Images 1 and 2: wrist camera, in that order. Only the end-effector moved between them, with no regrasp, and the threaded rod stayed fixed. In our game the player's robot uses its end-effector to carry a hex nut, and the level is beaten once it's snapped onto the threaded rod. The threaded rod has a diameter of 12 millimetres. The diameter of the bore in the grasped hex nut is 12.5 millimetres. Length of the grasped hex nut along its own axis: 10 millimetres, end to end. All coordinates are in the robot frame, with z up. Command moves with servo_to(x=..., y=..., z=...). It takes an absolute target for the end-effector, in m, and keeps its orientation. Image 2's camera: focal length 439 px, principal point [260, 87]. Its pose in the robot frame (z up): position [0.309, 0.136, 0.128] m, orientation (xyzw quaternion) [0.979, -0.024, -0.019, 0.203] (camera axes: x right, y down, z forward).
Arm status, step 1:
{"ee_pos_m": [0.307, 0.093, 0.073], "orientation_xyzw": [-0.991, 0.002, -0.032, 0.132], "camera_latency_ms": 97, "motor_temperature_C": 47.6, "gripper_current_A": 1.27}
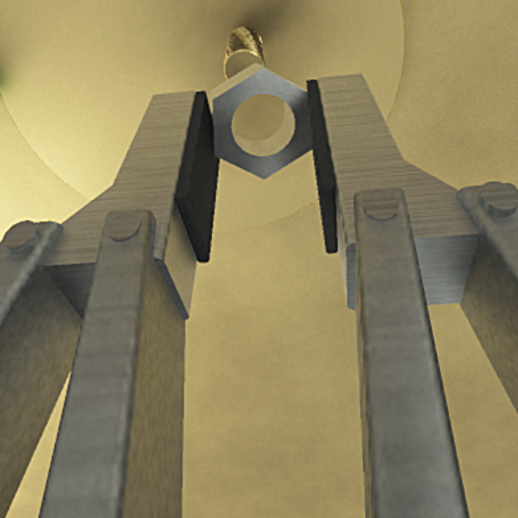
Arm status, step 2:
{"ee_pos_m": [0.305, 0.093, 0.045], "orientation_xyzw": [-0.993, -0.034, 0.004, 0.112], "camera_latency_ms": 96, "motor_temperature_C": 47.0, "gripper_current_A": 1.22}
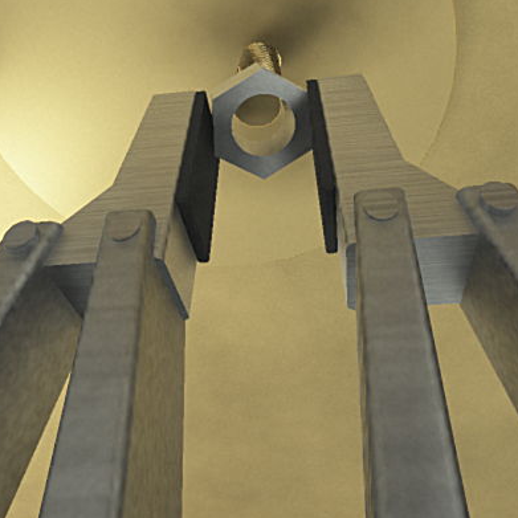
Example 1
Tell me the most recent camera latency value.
96 ms
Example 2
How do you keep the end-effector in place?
servo_to(x=0.305, y=0.093, z=0.045)
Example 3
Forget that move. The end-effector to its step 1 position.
servo_to(x=0.307, y=0.093, z=0.073)
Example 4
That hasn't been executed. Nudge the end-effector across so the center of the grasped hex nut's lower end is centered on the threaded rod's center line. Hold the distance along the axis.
servo_to(x=0.305, y=0.093, z=0.045)
